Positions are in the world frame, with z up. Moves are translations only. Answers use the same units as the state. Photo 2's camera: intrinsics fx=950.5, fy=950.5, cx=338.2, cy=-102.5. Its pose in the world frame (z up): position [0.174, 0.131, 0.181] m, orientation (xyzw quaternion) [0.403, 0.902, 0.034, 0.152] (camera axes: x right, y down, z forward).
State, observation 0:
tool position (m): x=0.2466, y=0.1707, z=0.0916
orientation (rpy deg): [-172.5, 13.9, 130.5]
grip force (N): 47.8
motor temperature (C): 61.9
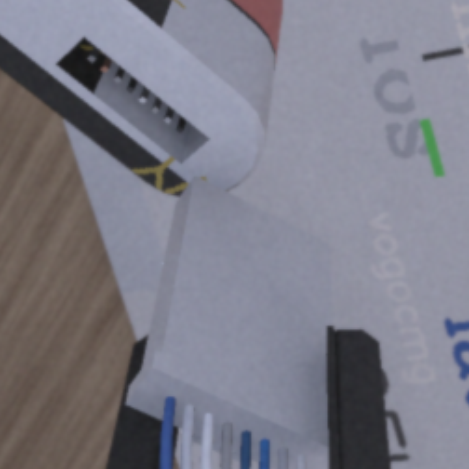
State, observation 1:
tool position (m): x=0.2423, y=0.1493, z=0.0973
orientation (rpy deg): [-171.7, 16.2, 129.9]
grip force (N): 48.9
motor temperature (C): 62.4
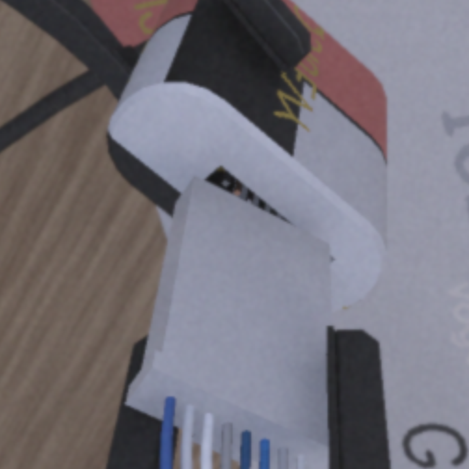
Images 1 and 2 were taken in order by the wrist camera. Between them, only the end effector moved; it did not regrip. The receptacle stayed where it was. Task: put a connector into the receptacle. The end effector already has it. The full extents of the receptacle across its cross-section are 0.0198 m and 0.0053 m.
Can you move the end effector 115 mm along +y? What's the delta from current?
x=0.0000, y=0.1150, z=0.0000
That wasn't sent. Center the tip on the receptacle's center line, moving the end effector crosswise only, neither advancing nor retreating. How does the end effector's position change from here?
x=0.0017, y=0.0025, z=-0.0007
